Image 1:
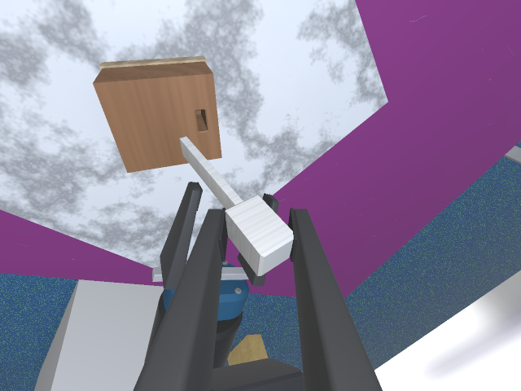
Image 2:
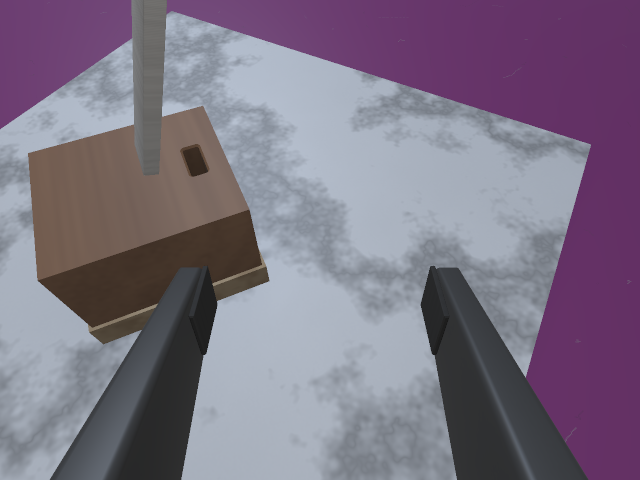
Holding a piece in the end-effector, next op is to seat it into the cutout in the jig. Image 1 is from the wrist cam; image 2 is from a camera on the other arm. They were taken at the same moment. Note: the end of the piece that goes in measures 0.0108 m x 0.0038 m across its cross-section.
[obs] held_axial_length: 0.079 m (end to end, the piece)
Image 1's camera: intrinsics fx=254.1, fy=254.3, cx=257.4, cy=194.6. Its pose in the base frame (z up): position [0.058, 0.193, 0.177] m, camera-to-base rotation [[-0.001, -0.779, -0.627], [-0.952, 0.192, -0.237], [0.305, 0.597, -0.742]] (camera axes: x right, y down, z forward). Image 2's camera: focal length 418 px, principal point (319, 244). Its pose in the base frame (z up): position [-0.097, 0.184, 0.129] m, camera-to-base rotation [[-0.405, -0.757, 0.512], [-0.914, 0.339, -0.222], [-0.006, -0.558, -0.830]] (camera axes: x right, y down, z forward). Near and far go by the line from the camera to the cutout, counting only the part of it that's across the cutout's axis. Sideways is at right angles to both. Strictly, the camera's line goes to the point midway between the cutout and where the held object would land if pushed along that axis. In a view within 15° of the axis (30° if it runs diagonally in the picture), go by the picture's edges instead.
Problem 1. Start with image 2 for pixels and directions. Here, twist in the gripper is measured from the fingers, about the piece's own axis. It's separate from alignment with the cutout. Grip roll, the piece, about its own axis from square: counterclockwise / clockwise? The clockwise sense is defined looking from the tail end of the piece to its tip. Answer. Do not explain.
Clockwise

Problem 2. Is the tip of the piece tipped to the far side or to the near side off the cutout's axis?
Far side

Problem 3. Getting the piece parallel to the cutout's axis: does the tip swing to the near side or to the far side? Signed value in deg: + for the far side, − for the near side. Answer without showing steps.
-9

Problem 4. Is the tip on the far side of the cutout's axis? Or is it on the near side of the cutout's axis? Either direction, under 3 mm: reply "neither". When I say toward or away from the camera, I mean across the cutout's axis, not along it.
Near side

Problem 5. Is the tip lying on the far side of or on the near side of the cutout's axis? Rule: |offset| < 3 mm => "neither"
Near side

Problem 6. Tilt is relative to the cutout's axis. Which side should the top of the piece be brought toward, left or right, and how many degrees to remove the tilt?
Left, 17°

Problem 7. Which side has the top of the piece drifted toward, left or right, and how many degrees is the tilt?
Right, 17°
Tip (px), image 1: (184, 145)
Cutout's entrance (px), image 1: (201, 121)
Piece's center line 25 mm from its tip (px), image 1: (206, 172)
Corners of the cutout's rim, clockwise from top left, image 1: (195, 111), (205, 110), (207, 130), (198, 132)
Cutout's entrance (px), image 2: (194, 159)
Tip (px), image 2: (146, 160)
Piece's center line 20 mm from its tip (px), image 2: (147, 99)
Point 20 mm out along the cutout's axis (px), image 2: (175, 104)
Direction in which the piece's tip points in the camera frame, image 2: [-0.33, 0.53, 0.78]
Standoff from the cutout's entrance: 11.3 mm
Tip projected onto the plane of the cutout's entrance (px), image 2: (160, 189)
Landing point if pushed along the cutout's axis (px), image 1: (182, 136)
